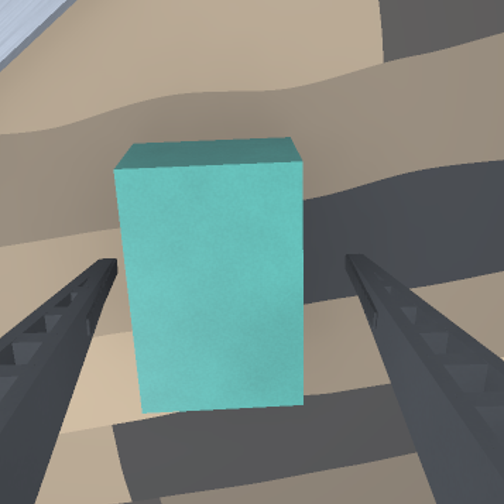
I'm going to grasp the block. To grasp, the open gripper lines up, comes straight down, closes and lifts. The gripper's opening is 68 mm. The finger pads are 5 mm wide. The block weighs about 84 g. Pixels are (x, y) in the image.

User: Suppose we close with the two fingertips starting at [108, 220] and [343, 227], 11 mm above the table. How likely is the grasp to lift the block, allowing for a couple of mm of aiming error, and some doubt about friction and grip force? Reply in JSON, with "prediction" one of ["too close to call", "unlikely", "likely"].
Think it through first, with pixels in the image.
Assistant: Way in: clear.
The fingers overlap it by 17 mm from their tips.
Width at the pads: 46 mm
Once gripped, the pads press on it head-on.
Weight: about 84 g
Center of mass: [217, 273], 14 mm horizontally from the middle of where it's gripped
The pads can hold that.
Answer: {"prediction": "likely"}
